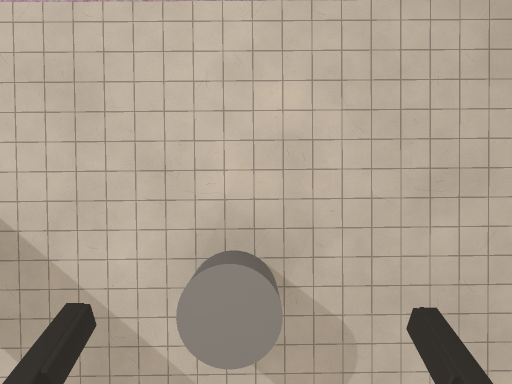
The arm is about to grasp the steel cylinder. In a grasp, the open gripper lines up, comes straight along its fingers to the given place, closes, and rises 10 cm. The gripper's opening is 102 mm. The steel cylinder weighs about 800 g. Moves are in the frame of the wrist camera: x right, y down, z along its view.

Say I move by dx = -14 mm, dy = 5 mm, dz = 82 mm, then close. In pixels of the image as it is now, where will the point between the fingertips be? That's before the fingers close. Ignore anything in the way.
(230, 267)

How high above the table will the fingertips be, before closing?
27 mm

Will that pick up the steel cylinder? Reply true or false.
false
